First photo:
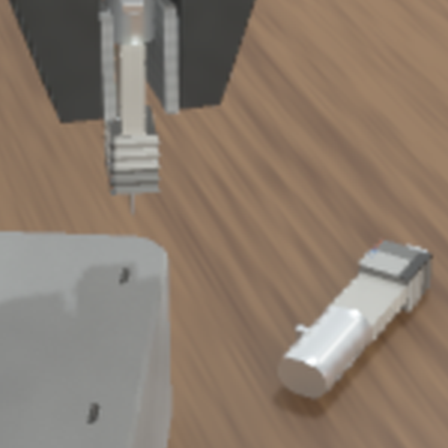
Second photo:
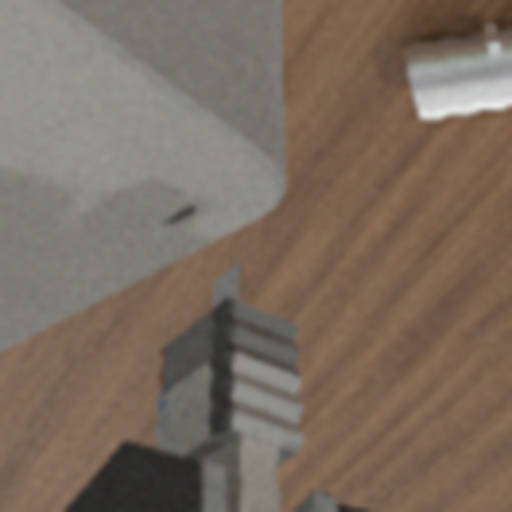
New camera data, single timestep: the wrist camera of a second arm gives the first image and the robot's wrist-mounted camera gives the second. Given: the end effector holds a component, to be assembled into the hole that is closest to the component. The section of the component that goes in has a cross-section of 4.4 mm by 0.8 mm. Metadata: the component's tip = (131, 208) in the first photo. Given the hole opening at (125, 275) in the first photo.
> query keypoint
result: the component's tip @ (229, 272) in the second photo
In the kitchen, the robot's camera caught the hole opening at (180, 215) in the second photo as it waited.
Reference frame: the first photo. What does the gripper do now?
Turn the component 13° clockwise, as seen from its tail end. Move the component 1 mm left and 7 mm towards the camera. Then push it straight in.
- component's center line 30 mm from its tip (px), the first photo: (129, 39)
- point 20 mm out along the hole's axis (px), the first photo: (120, 166)
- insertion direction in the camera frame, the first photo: [0.01, 0.87, 0.49]
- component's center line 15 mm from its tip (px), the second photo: (226, 449)
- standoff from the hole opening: 8 mm
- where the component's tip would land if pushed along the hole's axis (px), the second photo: (231, 192)
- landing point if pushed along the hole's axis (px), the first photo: (133, 253)
